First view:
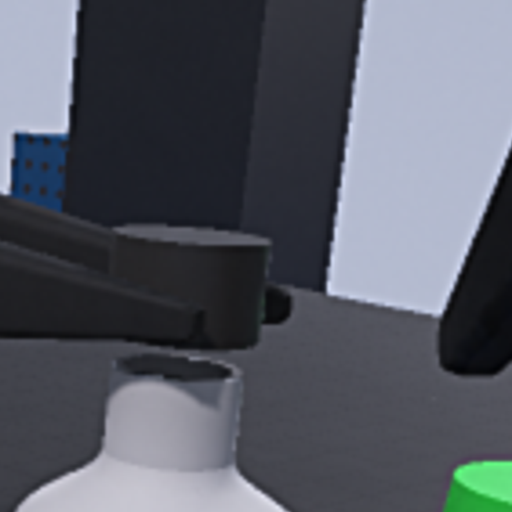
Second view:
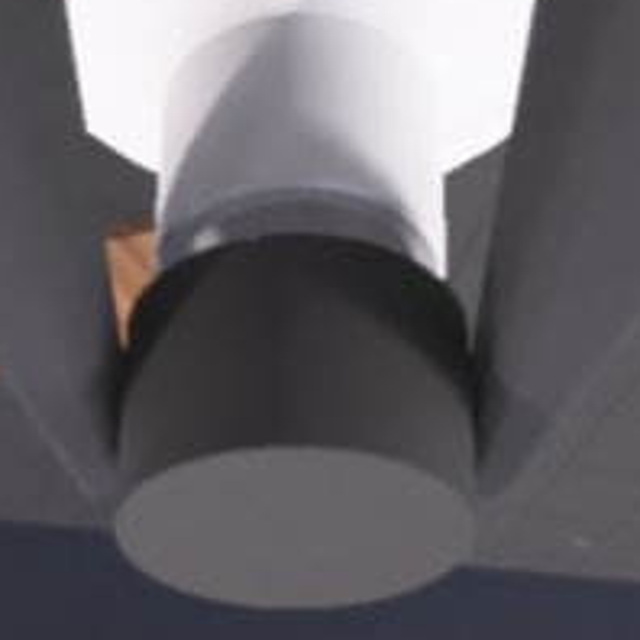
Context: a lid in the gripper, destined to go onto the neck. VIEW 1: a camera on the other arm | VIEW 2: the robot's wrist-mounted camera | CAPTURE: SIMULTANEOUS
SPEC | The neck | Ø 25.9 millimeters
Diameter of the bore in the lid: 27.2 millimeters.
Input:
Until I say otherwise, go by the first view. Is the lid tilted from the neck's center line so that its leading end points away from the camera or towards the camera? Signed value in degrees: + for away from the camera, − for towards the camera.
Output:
-0.3

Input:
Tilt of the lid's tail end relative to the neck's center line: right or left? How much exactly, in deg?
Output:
0.0 degrees
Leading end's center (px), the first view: [181, 336]
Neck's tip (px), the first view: [177, 366]
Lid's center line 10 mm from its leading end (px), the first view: [186, 284]
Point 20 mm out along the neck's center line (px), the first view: [188, 263]
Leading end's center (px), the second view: [296, 339]
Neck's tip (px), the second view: [298, 280]
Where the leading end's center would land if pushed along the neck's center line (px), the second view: [296, 281]
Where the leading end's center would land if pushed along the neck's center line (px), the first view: [177, 366]

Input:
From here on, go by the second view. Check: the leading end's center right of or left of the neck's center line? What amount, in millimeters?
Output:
0.2 mm left

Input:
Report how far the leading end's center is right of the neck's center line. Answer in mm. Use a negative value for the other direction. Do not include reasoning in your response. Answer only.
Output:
-0.2
